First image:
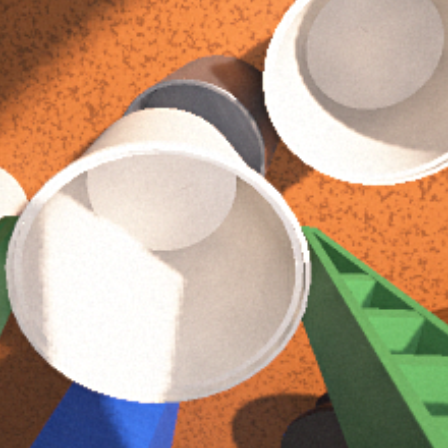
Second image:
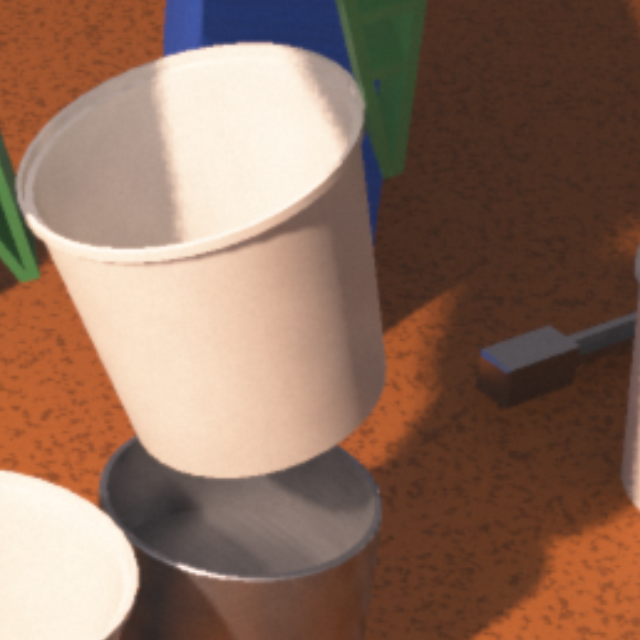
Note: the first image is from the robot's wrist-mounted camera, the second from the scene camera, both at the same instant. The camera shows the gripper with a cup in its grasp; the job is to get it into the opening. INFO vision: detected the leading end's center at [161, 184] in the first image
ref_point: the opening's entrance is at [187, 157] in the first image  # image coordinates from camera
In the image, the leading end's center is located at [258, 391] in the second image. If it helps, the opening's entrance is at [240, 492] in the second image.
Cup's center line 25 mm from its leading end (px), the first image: [160, 220]
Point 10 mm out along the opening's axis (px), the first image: [178, 167]
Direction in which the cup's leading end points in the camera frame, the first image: [0.01, -0.38, 0.93]
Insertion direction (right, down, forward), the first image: [0.33, -0.40, 0.86]
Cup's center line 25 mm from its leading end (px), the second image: [227, 284]
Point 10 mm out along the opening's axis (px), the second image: [245, 449]
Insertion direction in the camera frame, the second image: [-0.04, 0.81, 0.58]
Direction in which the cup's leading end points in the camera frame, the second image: [0.28, 0.74, 0.62]
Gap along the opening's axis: 23 mm
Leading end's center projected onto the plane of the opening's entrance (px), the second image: [247, 490]
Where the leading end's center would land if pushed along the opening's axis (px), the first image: [183, 158]
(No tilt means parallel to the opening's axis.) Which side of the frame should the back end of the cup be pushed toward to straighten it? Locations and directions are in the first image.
Left
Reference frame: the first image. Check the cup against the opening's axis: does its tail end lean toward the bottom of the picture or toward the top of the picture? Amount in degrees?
3 degrees up
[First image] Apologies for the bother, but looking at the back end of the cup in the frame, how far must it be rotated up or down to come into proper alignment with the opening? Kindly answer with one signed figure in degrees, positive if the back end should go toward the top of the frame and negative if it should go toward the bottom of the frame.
-3°
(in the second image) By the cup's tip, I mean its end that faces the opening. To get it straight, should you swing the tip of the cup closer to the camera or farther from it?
closer
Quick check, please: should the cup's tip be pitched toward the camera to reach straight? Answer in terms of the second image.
Yes
